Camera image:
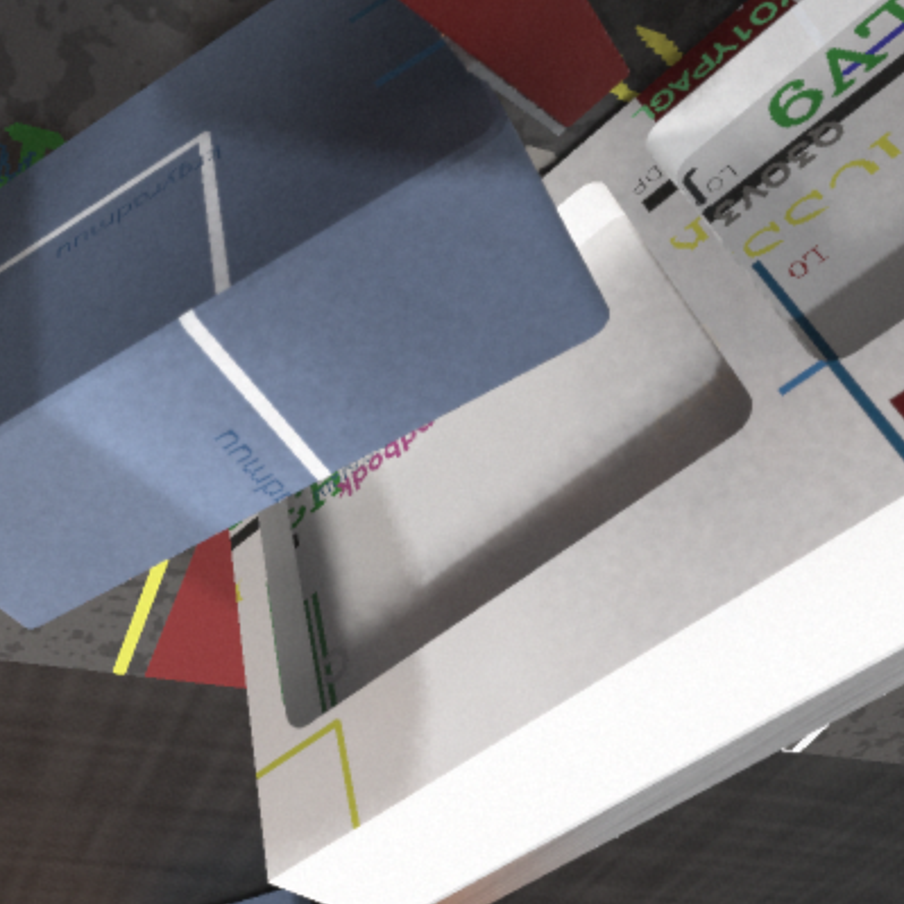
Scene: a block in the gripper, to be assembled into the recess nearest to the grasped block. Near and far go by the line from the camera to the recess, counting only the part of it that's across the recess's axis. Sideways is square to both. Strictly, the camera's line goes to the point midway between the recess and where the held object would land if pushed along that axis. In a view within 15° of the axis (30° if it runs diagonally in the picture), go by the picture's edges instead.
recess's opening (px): x=448, y=447
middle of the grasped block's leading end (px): x=267, y=344
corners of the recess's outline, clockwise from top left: x=251, y=467, x=597, y=173, x=763, y=414, x=289, y=737
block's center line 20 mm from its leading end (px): x=145, y=195
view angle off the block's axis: 57°
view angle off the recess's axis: 51°
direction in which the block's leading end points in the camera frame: [0.54, 0.60, 0.59]
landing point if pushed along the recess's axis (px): x=455, y=479
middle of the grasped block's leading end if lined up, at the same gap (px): x=265, y=312
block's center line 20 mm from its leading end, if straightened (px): x=106, y=228
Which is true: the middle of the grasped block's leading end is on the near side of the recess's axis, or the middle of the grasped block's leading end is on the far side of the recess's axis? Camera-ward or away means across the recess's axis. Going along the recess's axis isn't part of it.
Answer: near side
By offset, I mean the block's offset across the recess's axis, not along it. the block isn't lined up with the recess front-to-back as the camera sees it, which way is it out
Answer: forward, toward the camera
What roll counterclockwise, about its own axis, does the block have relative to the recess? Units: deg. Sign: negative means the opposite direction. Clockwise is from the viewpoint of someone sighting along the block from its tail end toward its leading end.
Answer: 0
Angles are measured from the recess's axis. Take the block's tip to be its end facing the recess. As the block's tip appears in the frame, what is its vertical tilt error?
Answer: Tip tilted down
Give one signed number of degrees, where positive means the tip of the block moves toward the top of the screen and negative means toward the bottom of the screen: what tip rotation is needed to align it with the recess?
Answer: 12
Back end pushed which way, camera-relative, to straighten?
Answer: Away from the camera.
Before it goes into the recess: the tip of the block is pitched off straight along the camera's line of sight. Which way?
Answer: Away from the lens
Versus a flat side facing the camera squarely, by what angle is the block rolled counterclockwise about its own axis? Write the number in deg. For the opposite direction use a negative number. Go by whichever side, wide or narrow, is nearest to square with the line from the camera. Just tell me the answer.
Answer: -17
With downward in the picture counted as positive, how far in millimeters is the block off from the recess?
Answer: +2.5 mm
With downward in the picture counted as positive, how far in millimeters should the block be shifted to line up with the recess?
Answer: -2.5 mm
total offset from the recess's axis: 5.1 mm
